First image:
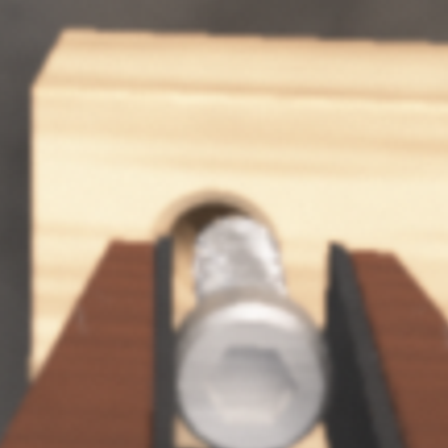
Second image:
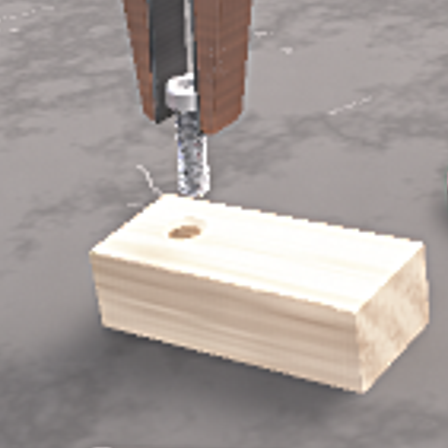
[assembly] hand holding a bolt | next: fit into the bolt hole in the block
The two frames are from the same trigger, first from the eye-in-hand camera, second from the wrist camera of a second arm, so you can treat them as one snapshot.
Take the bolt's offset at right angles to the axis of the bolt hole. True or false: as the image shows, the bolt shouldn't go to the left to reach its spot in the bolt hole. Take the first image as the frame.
False
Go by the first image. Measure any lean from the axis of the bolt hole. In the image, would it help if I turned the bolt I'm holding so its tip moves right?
Yes
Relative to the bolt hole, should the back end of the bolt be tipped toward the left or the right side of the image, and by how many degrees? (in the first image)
Toward the left side, 4 degrees
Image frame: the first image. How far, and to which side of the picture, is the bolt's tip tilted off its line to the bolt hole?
4° to the left
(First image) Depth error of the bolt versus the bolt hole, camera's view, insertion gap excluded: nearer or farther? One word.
nearer
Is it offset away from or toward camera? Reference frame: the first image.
Toward
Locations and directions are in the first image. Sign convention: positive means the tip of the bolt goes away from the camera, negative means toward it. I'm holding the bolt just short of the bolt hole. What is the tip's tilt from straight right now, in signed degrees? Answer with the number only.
3
